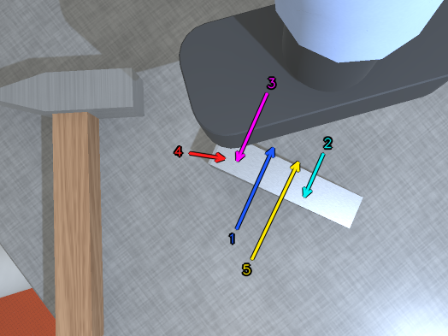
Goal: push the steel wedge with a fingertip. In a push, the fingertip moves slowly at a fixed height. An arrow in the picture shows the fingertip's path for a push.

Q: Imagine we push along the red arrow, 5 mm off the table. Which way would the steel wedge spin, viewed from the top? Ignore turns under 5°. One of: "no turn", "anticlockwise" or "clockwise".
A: no turn
